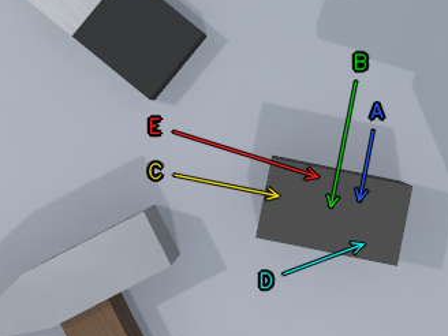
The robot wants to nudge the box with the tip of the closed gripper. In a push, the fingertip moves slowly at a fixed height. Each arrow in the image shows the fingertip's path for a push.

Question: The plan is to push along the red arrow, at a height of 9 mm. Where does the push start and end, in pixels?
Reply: From [173, 131] to [317, 176]

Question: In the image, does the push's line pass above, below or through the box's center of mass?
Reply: Above it

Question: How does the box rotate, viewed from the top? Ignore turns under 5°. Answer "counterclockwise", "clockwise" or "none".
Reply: clockwise
